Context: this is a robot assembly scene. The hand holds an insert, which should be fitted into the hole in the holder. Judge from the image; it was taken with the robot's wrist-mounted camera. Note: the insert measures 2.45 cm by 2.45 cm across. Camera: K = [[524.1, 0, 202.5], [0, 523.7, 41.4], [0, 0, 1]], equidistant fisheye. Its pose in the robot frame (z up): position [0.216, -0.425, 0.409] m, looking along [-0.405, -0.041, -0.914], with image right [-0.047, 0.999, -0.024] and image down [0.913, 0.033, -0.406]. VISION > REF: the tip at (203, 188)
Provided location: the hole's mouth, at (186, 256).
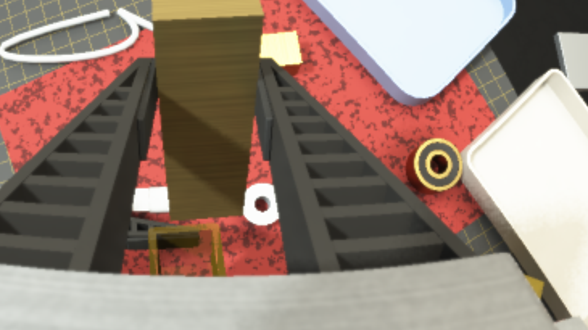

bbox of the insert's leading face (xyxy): [166, 158, 243, 221]
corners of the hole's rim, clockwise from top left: (155, 233), (212, 229), (218, 279), (158, 284)
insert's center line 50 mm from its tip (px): (203, 87)
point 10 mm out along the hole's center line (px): (185, 246)
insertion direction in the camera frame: [0.00, 0.76, 0.64]
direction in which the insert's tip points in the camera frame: [0.00, 0.76, 0.64]
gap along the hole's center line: 63.6 mm
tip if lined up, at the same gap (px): (181, 177)
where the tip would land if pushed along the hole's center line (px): (203, 266)
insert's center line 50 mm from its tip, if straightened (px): (203, 87)
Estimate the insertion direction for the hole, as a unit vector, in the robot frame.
[0.44, 0.00, -0.90]
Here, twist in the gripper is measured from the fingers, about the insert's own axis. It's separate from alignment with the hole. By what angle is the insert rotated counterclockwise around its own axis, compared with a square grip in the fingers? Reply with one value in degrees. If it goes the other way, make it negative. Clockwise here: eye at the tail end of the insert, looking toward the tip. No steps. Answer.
5.1
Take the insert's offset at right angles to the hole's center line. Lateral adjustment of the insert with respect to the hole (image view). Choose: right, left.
Left
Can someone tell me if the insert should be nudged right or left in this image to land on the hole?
It should be nudged left.
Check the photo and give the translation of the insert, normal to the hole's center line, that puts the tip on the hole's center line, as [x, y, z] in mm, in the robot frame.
[-4.1, -8.1, -2.0]
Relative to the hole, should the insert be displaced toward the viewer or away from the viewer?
Away from the viewer
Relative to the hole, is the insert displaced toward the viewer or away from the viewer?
Toward the viewer
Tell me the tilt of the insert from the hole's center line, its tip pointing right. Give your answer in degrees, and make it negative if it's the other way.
0.0
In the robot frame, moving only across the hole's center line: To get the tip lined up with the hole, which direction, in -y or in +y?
-y
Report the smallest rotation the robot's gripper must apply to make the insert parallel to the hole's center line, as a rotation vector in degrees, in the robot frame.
[0, 0, 0]
